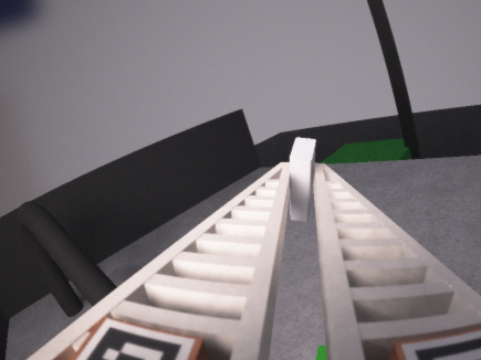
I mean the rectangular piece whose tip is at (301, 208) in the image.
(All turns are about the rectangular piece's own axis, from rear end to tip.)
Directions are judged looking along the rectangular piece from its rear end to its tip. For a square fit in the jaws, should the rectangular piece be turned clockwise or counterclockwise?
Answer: Counterclockwise
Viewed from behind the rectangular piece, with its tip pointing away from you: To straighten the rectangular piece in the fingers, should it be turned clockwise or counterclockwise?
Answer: Counterclockwise
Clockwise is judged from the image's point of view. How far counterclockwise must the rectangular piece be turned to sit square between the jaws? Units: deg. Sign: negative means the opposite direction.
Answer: 8
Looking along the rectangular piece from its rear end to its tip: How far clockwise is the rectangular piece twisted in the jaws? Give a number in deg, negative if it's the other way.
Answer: 8
